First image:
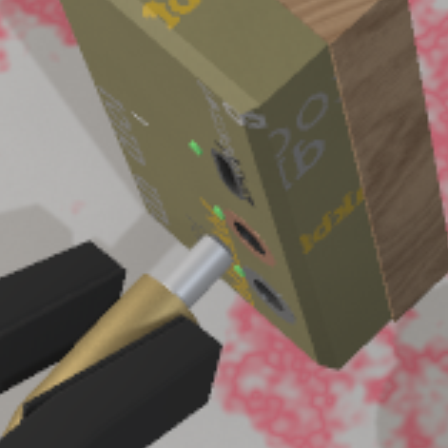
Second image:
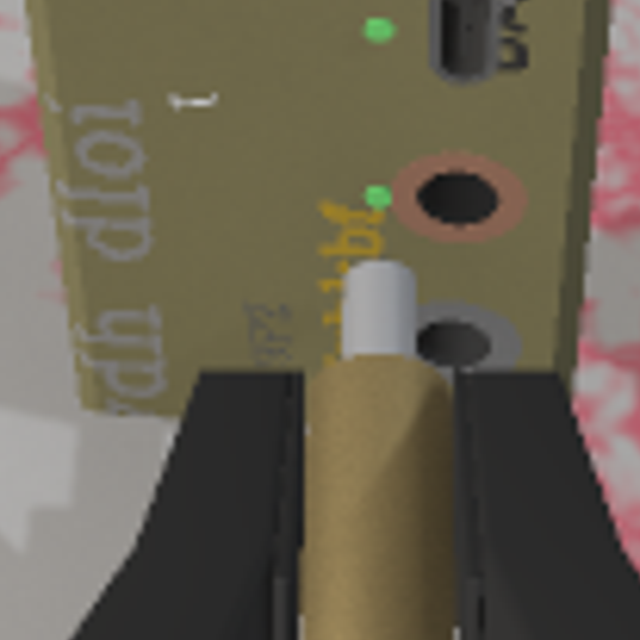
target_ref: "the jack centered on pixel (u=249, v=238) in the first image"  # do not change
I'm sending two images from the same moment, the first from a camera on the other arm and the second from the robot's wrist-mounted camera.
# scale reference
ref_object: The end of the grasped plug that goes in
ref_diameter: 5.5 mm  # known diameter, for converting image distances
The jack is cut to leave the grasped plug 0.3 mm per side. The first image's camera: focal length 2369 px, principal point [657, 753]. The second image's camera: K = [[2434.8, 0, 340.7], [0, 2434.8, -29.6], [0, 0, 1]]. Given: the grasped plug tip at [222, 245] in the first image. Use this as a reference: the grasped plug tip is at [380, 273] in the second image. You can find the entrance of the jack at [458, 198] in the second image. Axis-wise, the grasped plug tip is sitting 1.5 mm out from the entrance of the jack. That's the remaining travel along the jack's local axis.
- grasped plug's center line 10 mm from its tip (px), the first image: [175, 295]
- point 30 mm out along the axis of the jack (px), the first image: [92, 382]
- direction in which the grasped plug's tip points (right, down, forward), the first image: [0.63, -0.75, 0.19]
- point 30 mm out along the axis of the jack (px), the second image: [437, 550]
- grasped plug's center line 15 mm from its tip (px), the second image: [379, 442]
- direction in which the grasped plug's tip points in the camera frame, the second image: [0.01, -0.71, 0.70]
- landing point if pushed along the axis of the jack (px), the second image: [381, 258]
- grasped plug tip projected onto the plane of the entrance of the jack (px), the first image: [230, 238]

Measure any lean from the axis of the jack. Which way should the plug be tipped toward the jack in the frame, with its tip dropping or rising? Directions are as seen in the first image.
dropping

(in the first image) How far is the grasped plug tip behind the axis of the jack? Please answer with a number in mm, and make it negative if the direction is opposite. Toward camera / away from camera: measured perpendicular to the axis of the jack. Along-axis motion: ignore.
9.1

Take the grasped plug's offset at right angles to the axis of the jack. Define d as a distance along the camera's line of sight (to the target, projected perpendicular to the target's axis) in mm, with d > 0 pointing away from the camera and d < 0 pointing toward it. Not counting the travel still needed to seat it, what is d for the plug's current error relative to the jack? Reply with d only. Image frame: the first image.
9.1

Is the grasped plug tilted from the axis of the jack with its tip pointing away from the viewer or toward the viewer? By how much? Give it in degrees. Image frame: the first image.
0 degrees

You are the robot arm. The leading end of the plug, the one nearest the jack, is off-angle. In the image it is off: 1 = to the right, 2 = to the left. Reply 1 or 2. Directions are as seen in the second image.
2

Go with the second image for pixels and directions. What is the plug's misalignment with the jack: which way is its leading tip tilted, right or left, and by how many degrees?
Left, 4 degrees
